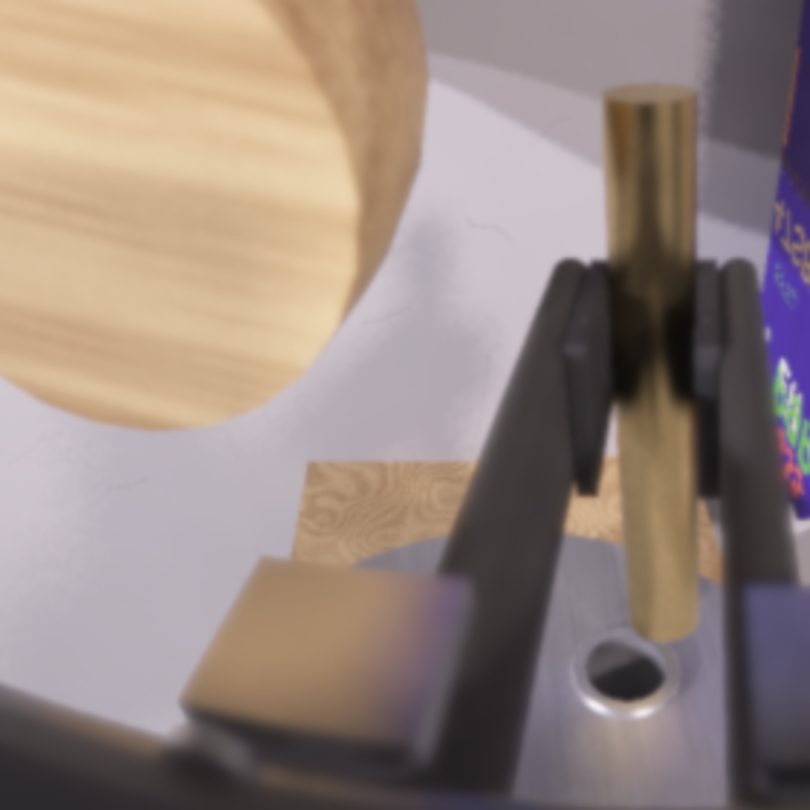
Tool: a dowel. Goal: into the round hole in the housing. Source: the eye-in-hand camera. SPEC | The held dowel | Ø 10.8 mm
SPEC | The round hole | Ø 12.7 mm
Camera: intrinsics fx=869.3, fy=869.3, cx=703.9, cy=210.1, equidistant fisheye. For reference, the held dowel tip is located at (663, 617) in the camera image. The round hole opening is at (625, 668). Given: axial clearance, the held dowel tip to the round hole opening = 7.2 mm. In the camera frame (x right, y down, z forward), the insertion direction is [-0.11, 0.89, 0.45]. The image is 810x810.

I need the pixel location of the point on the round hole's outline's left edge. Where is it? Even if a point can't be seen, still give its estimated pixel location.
(585, 663)
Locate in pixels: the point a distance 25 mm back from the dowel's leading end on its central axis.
(659, 492)
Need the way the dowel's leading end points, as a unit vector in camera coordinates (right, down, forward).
[0.00, 0.94, 0.33]
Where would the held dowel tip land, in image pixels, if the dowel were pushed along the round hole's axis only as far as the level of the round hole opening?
(660, 642)
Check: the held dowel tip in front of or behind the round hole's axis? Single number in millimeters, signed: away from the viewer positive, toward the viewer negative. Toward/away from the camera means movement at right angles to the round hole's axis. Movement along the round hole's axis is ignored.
6
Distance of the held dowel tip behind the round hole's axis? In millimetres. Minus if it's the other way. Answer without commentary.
6
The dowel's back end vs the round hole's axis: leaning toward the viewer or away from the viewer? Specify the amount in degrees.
7° away
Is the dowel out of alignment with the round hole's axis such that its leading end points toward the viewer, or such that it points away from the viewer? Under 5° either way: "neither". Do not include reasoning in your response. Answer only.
Toward
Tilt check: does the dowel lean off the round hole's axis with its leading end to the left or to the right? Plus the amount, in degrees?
6° right
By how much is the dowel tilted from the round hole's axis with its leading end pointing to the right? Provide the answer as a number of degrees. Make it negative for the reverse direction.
6
